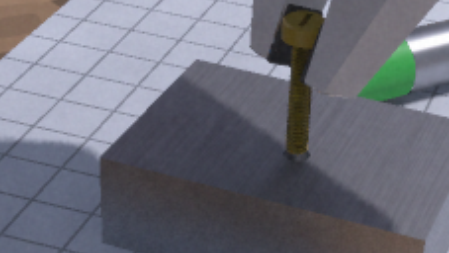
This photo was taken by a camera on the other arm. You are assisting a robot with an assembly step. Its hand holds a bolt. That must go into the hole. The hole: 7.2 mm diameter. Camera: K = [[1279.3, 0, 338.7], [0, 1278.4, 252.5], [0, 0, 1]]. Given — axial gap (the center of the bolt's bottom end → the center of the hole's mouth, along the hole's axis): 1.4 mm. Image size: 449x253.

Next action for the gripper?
It's lined up and straight, so slide it straight in.
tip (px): [296, 149]
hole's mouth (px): [296, 154]
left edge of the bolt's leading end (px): [285, 148]
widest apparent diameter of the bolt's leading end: 22 px
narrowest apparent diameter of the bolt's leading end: 11 px
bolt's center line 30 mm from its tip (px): [303, 46]
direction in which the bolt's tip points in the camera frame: [-0.08, 0.81, 0.58]
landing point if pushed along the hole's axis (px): [296, 153]
